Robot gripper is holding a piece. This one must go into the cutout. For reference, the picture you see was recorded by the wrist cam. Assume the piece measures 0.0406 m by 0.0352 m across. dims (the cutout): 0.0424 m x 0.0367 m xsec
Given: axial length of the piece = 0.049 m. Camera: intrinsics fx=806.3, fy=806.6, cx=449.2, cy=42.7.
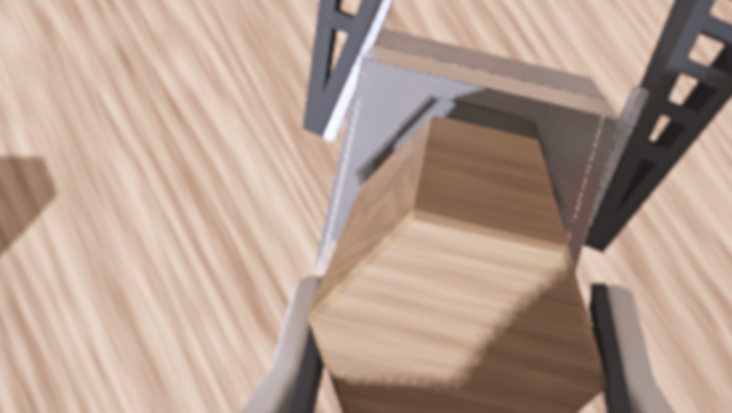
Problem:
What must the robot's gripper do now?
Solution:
It's lined up and straight, so slide it straight in.
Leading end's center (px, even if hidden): (462, 212)
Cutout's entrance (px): (463, 197)
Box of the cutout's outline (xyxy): [364, 102, 562, 289]
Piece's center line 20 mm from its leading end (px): (461, 258)
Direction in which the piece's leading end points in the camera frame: [0.03, -0.17, 0.99]
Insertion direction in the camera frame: [0.03, -0.17, 0.99]
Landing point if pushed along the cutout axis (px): (463, 197)
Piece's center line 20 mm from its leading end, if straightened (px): (461, 258)
